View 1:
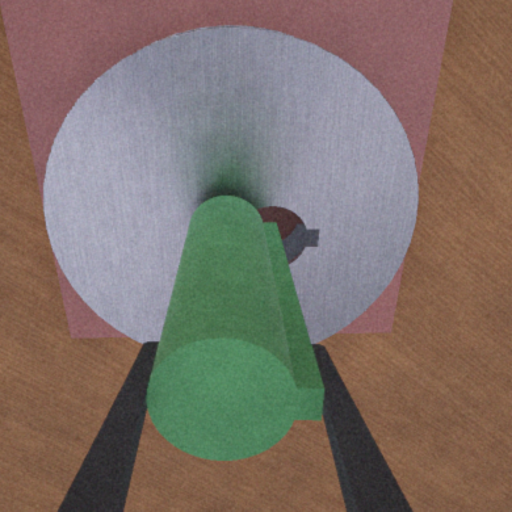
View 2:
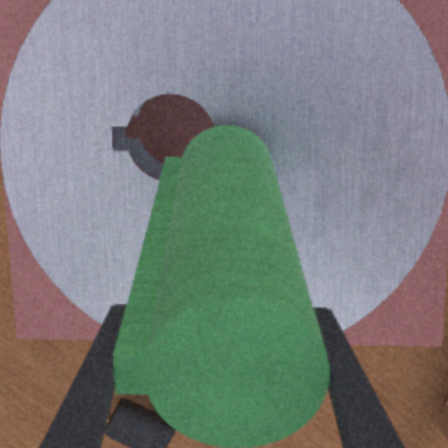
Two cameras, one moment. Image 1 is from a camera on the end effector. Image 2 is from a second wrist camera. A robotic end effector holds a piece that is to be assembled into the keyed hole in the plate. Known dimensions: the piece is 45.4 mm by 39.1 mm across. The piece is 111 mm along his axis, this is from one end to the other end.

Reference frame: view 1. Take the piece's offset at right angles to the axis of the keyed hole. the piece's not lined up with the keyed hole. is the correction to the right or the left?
to the right

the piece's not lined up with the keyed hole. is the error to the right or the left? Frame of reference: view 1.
to the left

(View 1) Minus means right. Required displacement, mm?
-23.2 mm

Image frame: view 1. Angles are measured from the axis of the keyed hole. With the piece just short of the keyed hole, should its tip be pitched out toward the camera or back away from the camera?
Out toward the camera

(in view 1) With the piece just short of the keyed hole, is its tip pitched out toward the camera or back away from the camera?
Back away from the camera

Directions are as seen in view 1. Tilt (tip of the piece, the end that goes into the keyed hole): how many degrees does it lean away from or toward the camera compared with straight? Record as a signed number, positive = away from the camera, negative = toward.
7°

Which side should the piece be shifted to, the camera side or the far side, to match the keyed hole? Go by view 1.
The far side, 14.0 mm.

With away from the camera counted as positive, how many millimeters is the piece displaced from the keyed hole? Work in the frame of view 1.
-14.0 mm
